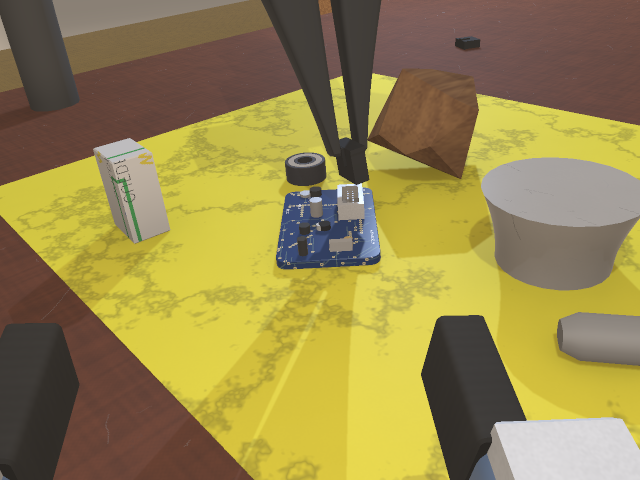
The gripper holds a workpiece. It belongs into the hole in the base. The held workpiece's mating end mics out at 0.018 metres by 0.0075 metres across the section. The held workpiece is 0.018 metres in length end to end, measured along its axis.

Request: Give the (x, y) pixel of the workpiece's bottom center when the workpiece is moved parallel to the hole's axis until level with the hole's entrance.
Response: (354, 192)

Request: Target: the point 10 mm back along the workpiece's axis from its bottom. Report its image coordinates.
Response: (350, 159)

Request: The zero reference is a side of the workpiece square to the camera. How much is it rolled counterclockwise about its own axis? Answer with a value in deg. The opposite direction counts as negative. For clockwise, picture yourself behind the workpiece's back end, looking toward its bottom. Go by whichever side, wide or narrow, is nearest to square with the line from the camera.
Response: 24.1

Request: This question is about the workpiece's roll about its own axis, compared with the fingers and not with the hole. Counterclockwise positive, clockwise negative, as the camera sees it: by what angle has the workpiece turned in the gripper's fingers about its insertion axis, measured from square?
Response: 5.5°

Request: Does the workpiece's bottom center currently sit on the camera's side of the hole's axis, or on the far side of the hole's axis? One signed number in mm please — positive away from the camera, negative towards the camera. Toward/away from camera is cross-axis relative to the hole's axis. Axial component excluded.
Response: 2

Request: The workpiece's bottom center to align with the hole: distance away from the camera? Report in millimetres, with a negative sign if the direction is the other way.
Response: -2

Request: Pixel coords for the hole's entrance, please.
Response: (350, 194)

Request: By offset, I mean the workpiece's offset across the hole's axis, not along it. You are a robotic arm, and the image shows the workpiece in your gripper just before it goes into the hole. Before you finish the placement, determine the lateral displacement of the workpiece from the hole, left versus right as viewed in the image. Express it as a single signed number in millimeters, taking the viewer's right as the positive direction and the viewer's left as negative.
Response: +2 mm

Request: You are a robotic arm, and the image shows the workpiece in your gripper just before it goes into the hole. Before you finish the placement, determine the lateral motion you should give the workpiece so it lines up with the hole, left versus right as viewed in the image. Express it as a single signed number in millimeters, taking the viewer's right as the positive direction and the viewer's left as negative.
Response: -2 mm

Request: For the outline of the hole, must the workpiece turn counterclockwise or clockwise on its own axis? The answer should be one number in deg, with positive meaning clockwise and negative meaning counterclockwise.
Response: 26.3

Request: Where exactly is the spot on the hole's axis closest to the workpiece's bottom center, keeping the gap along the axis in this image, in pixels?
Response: (349, 179)

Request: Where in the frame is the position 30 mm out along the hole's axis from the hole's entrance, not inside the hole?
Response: (347, 136)

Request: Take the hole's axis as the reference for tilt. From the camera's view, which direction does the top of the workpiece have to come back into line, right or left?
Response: Right

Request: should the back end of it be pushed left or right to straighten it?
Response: right

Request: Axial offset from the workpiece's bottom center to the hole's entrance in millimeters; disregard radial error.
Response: 8 mm

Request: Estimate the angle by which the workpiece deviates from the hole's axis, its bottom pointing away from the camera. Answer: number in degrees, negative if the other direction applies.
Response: -2.1

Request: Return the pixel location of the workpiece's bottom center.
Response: (354, 177)

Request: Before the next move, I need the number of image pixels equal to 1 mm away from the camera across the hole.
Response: 0.9
